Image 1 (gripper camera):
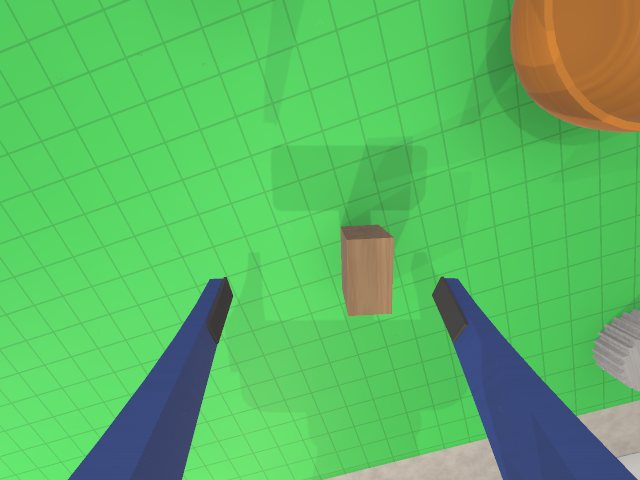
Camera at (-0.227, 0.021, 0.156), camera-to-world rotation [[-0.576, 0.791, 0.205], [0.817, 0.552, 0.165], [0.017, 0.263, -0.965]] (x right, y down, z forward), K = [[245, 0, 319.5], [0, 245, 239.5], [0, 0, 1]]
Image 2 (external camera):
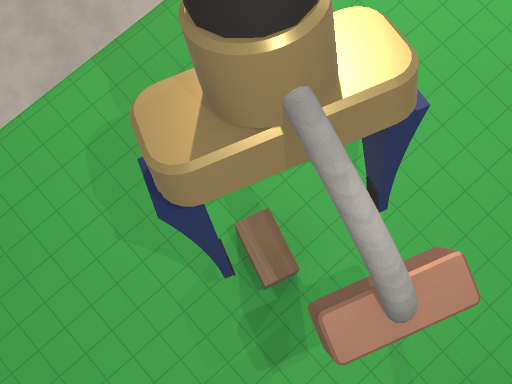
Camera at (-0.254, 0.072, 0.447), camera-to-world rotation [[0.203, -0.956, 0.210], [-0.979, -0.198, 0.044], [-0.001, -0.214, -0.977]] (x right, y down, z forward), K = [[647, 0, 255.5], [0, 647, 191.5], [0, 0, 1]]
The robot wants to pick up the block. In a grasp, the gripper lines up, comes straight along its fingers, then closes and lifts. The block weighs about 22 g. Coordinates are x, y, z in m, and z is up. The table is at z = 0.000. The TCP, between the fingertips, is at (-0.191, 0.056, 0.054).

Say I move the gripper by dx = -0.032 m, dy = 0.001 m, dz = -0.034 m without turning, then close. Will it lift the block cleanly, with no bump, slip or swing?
Yes

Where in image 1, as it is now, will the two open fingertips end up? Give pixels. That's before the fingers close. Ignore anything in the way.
(280, 218) and (446, 218)

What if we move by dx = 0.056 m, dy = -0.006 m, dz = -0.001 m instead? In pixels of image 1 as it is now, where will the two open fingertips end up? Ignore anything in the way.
(165, 362) and (352, 360)

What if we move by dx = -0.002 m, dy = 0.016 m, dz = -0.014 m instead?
(268, 288) and (448, 288)

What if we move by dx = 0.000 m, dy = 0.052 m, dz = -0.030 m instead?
(322, 309) and (475, 308)

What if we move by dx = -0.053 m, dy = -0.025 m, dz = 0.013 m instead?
(230, 147) and (502, 149)

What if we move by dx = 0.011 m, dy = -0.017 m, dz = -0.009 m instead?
(194, 276) and (386, 275)
